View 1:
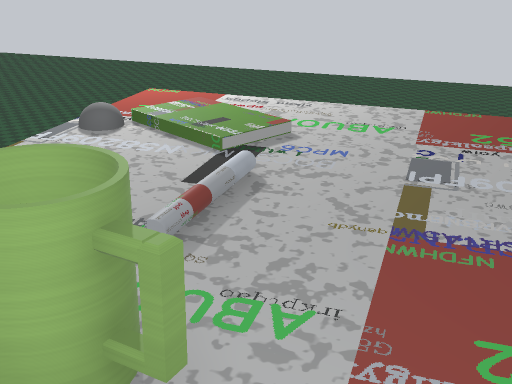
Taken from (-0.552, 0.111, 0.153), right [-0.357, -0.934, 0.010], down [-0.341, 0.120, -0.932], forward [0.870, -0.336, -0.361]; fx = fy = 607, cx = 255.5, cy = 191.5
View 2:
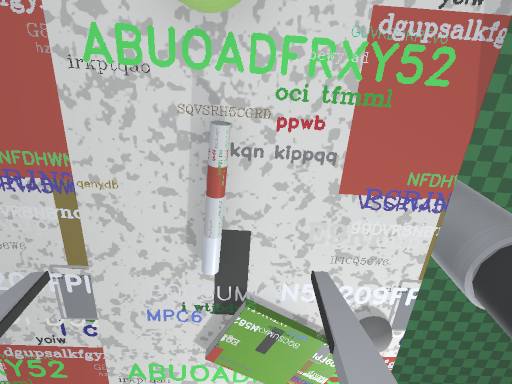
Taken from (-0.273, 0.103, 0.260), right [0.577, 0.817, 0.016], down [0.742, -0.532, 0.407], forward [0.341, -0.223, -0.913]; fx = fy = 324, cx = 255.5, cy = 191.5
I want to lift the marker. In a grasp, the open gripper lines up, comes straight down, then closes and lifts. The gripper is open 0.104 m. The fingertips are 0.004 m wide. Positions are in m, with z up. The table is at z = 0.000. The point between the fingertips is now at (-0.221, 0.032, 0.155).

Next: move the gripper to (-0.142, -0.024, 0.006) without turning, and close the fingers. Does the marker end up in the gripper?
Yes.

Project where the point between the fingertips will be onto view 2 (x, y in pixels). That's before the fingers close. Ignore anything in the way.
(221, 257)

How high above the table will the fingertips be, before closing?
0.006 m
